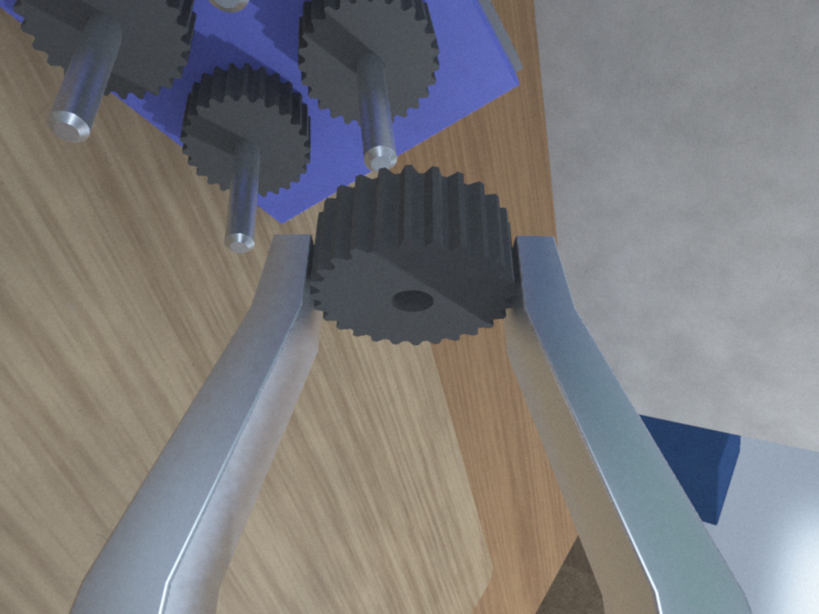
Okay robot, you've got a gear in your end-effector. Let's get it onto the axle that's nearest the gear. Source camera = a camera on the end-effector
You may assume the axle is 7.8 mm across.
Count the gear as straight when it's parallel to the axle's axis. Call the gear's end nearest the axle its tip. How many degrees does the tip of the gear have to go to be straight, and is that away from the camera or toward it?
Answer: 4°, away from the camera

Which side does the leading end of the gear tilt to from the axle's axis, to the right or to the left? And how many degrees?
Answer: 7° right

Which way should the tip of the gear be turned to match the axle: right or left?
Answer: Left

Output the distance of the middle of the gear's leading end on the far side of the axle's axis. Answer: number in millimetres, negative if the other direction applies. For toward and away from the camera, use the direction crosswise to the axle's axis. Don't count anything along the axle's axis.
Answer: -2.9

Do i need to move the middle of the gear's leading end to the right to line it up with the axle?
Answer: no

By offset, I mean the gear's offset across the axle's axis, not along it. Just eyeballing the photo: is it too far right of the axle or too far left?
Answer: It's too far right.

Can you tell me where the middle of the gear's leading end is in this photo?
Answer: [413, 233]

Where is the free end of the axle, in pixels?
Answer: [380, 164]

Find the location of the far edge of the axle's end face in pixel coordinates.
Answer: [382, 171]

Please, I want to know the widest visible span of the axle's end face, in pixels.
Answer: 20

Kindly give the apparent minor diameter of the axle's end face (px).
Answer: 15

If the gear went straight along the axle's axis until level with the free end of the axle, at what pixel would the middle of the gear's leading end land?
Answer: [400, 151]

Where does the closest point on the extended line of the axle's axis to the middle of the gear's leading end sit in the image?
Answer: [390, 246]

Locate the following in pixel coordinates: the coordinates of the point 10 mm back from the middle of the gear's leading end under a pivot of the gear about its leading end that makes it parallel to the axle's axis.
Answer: [418, 272]
